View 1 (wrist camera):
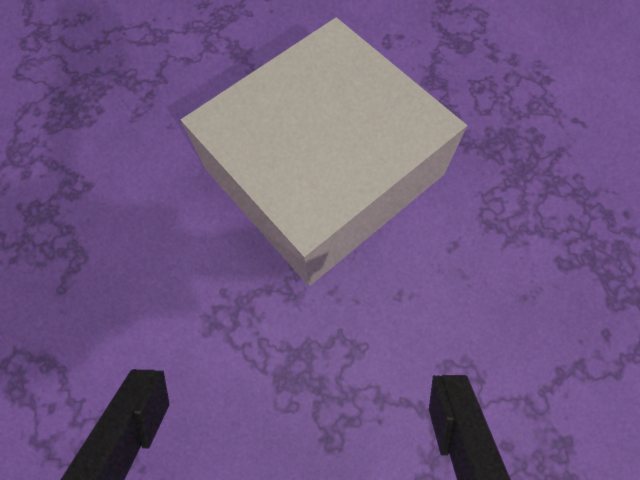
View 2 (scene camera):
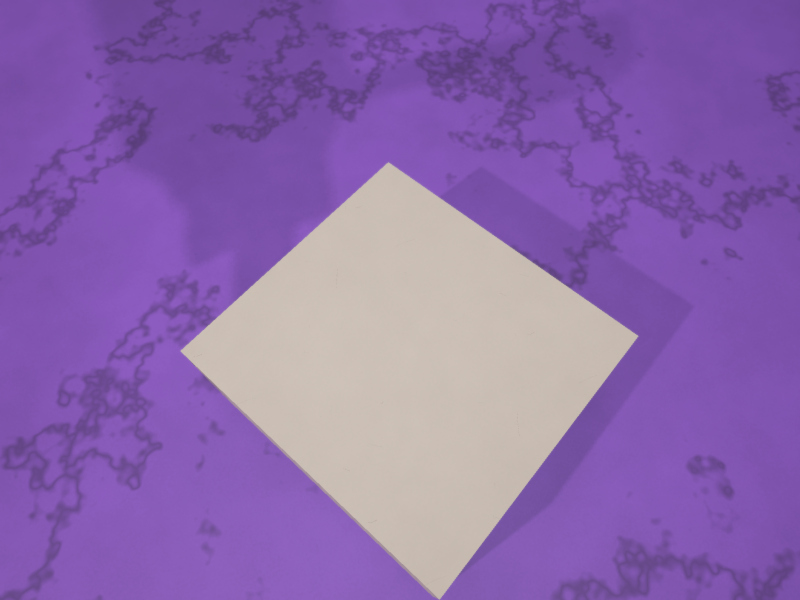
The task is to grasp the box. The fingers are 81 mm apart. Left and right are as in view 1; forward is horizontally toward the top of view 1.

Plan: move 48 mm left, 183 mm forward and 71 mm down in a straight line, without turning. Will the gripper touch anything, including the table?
Yes.
